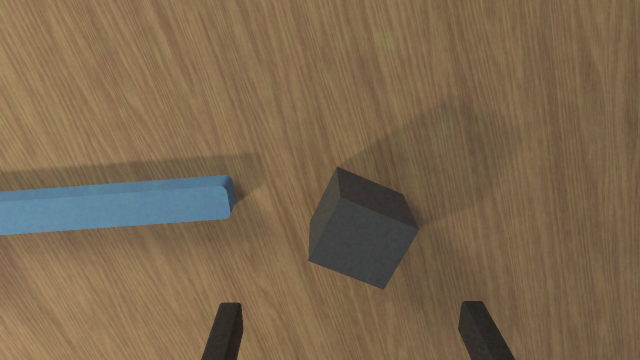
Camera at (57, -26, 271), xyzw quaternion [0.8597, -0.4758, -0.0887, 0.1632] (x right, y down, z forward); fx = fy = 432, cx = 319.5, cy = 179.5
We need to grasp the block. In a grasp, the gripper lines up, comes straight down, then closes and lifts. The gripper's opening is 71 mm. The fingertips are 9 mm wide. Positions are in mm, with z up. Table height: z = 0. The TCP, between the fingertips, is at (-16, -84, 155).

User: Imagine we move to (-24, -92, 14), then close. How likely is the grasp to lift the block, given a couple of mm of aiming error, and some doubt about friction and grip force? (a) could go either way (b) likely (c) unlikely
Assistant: c

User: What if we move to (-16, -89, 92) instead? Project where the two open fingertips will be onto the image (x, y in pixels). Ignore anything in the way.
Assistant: (273, 231) and (425, 230)

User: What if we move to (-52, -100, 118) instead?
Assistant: (250, 332) and (411, 331)
